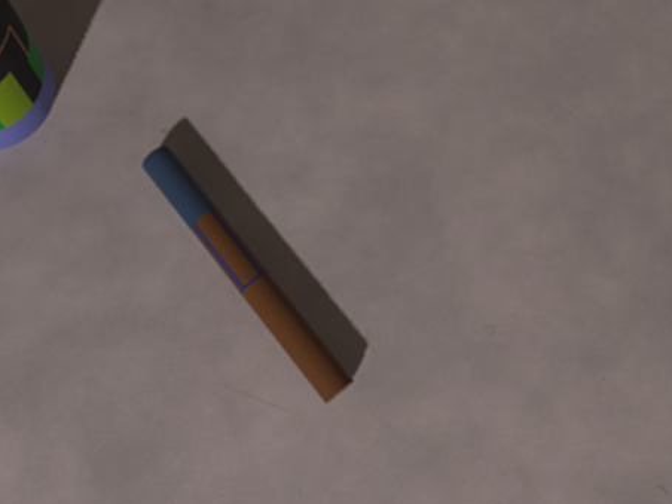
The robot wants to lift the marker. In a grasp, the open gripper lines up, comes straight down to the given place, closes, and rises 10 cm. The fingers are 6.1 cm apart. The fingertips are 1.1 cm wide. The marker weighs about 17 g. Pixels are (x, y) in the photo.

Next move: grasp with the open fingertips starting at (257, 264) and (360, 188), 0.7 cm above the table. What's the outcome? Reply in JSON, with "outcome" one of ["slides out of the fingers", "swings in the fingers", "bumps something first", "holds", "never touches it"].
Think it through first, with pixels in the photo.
Way in: a finger hits the marker at (245, 255).
Answer: {"outcome": "bumps something first"}
